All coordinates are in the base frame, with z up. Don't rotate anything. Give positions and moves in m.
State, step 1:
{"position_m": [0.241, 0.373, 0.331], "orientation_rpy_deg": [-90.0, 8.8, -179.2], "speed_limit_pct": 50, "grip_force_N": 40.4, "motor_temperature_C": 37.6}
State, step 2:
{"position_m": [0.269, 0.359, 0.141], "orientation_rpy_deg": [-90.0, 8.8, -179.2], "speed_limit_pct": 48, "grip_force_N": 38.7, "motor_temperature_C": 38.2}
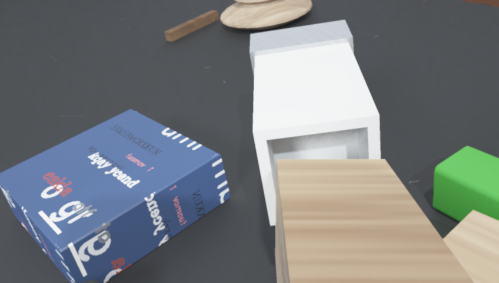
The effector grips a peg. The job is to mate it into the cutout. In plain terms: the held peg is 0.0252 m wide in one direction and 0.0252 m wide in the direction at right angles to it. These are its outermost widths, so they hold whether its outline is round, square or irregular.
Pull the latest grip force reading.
38.7 N
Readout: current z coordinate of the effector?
0.141
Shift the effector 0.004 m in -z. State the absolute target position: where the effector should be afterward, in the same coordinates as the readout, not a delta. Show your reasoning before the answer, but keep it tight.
Now at [0.269, 0.359, 0.141]
Move by [0.000, 0.000, -0.004]
x: 0.269 + 0.000 = 0.269
y: 0.359 + 0.000 = 0.359
z: 0.141 - 0.004 = 0.137
So: [0.269, 0.359, 0.137]
